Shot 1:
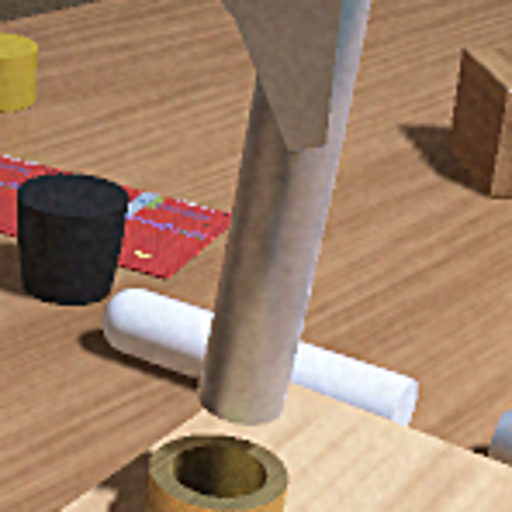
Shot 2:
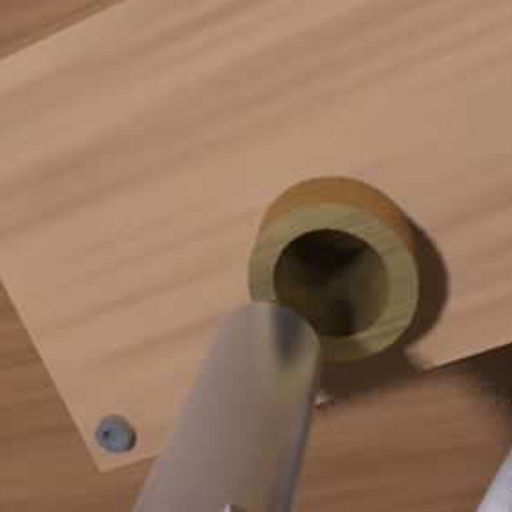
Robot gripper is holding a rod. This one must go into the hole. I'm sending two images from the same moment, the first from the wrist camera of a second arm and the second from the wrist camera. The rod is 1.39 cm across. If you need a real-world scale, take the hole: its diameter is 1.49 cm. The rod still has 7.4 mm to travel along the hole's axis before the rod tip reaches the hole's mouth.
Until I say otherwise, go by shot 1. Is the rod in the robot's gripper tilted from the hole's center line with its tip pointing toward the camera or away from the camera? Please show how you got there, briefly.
If it were straight, the rod would be seen about 60° from end-on
It's seen about 57° from end-on
Its back end leans 60 - 57 = 3° toward the camera, so its tip points away from the camera
=> away

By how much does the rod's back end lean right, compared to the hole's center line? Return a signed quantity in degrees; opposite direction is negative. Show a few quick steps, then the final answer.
Tip at (240, 399)
30 mm back along its center line: (275, 232)
If it were straight, that would be at (263, 225)
The difference has a component of 13.1 px right
At about 6.77 px/mm, that's 13.1 / 6.77 = 1.9 mm
Its back end leans asin(1.9 / 30) = 4° that way, so its tip points left
=> +4

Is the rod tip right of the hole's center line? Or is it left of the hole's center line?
right

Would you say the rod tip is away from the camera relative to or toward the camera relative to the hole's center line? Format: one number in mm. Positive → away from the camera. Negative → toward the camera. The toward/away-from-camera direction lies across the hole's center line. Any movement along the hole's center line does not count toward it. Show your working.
Shot 1: tip at (240, 399), hole at (219, 471)
Shot 2: tip at (266, 355), hole at (331, 283)
Let g be the gap along the axis, d the offset away from shot 1's camera, and s the offset to the right in shot 1
s ≈ 1.8 mm
In shot 1 it looks 11.5 mm out along the axis: 0.84 g + 0.54 d = 11.5
In shot 2 it looks -6.5 mm across the axis (right is positive): -0.5 d - 0.86 s = -6.5
Solving: g = 7.3 mm, d = 9.9 mm
=> +9.9
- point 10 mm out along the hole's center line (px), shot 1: (226, 415)
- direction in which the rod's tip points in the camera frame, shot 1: [-0.09, 0.87, 0.48]
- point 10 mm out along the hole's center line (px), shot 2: (325, 321)
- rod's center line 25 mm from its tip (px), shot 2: (231, 463)
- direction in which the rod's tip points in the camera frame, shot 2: [0.26, -0.11, 0.96]
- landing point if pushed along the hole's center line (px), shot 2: (273, 326)
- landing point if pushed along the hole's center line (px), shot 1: (235, 439)
